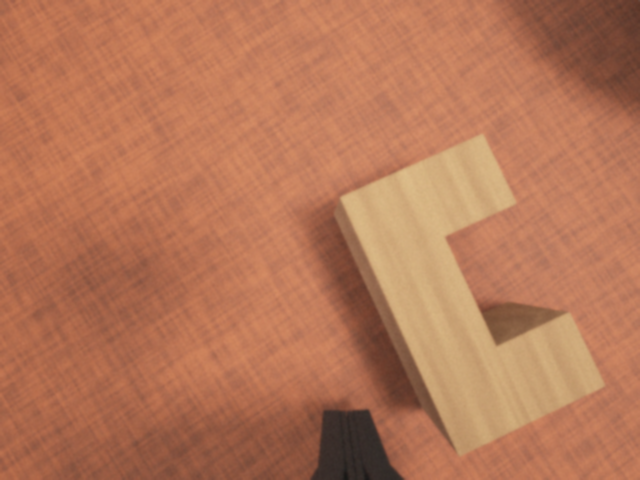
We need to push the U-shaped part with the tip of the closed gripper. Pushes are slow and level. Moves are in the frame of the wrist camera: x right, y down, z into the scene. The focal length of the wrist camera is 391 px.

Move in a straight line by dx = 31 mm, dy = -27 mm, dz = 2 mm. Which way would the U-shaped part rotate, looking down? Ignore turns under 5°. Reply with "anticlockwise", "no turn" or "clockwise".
anticlockwise
